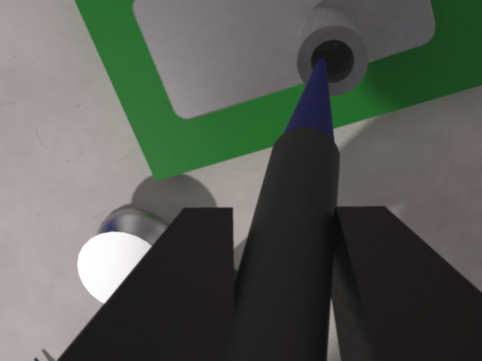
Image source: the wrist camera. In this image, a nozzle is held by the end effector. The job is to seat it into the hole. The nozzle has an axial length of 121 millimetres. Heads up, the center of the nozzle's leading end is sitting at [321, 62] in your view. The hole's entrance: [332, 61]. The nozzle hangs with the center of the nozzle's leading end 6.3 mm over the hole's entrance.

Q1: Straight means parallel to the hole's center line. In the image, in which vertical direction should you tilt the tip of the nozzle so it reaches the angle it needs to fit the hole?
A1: Down
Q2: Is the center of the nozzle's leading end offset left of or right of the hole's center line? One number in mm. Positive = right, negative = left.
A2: -3.2
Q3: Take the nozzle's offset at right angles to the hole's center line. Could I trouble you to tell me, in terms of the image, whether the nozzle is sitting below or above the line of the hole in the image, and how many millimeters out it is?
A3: Above, 1.0 mm
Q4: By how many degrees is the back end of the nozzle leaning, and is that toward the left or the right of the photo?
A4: 4°, toward the left.
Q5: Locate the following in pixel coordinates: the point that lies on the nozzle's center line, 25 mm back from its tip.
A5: [315, 99]
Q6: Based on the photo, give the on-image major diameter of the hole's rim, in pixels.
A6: 44
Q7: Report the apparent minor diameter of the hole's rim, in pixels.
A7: 42
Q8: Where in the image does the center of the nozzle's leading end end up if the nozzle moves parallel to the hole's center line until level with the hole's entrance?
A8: [321, 57]
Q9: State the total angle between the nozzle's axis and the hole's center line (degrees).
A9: 10
